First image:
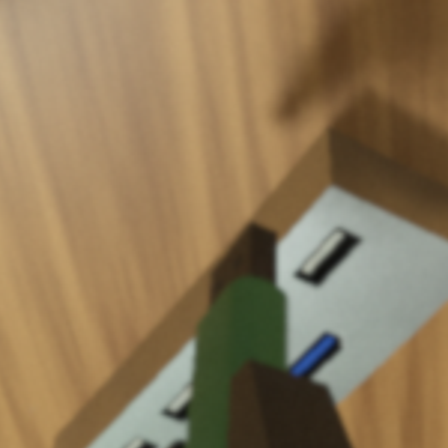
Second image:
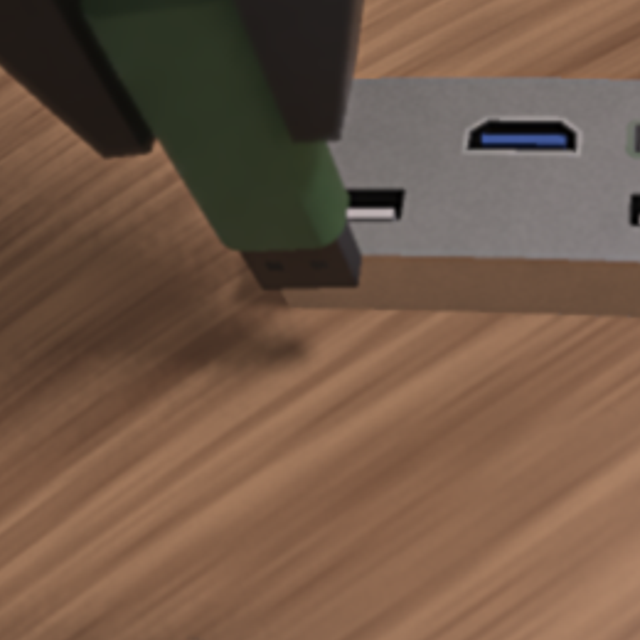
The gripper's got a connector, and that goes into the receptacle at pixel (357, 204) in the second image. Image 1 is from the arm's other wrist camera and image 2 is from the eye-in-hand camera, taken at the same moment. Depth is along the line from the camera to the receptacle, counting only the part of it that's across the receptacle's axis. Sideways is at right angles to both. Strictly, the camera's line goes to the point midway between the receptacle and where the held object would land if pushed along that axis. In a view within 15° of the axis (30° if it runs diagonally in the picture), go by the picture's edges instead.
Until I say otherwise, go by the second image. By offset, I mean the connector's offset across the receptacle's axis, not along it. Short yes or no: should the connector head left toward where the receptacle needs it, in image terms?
No

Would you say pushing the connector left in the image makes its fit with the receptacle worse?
Yes

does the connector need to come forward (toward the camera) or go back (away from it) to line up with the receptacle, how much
back, 13 mm

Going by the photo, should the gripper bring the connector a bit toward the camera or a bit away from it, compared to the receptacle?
A bit away from the camera, 13 mm.
